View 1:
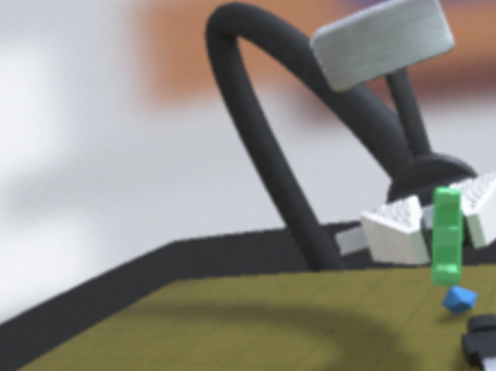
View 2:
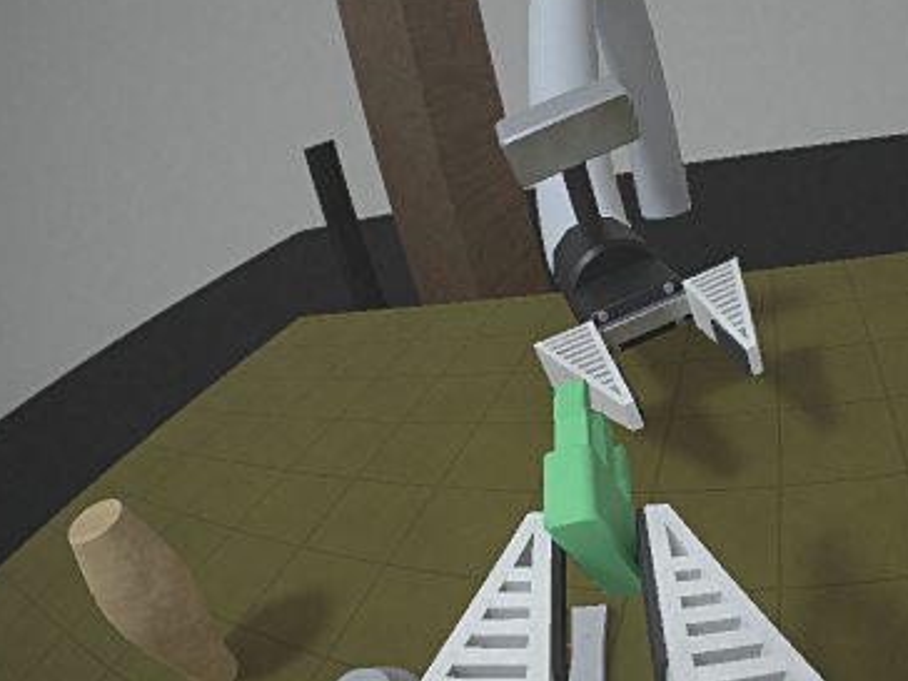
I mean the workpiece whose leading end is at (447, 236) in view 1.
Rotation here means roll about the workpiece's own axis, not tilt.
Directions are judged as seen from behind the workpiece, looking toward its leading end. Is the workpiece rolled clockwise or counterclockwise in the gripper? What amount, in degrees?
Counterclockwise, 18°

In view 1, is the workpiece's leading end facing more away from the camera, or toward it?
Toward
